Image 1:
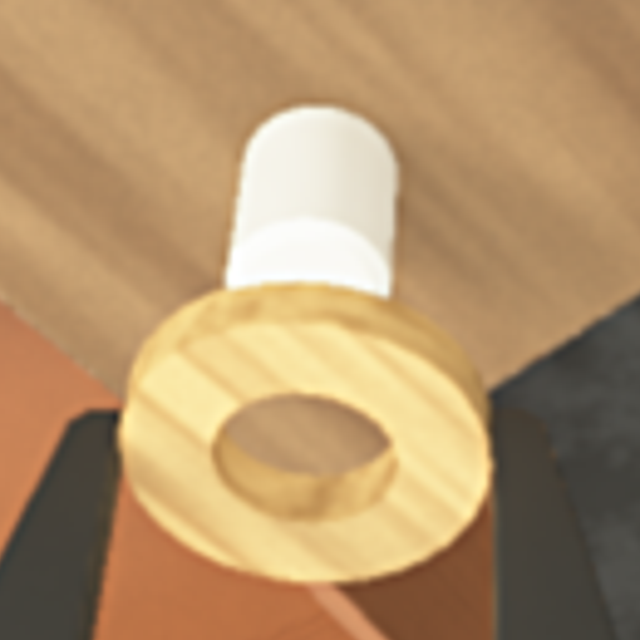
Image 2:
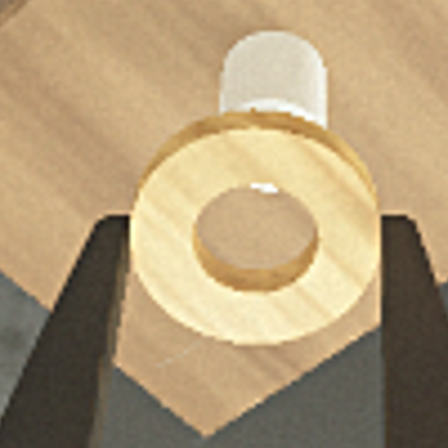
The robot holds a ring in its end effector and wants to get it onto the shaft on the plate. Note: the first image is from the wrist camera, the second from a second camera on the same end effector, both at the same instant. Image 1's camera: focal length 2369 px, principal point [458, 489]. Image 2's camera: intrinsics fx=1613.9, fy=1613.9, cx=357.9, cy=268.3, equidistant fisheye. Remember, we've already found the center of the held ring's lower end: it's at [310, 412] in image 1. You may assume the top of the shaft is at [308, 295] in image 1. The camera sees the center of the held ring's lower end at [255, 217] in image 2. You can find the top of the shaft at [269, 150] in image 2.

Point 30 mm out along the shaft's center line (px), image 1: [280, 578]
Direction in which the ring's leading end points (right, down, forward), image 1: [0.04, -0.72, 0.69]
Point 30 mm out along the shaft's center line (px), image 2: [258, 328]
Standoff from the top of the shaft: 13 mm
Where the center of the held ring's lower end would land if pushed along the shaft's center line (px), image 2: [260, 147]
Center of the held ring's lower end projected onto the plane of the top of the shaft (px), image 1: [320, 300]
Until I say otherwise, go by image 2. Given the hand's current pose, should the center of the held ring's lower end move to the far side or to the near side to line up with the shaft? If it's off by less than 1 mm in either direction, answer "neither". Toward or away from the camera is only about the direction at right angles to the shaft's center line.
neither
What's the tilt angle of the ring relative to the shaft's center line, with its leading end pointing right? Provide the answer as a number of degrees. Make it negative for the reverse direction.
-1
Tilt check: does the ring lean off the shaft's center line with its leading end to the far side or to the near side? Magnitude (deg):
Far side, 5 degrees
